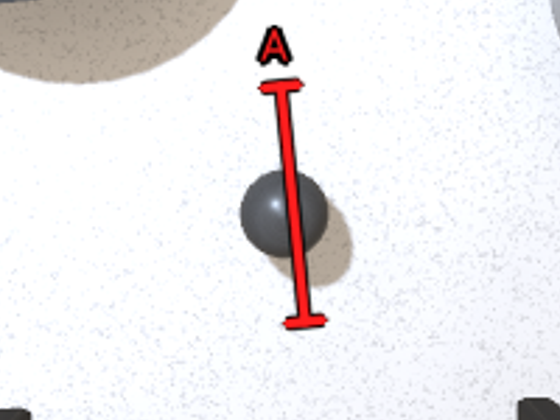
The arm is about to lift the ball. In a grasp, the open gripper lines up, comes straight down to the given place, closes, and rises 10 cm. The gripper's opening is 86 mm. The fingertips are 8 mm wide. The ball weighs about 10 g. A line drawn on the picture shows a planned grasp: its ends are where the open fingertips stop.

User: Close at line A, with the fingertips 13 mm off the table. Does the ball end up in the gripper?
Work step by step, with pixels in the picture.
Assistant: Open fingertips: (280, 86) and (305, 321)
Way in: clear.
The fingers overlap it by 19 mm from their tips.
Width at the pads: 31 mm
Once gripped, the pads press on it head-on.
Weight: about 10 g
Center of mass: (284, 213), 3 mm horizontally from the middle of where it's gripped
The pads can hold that.
Answer: Yes.
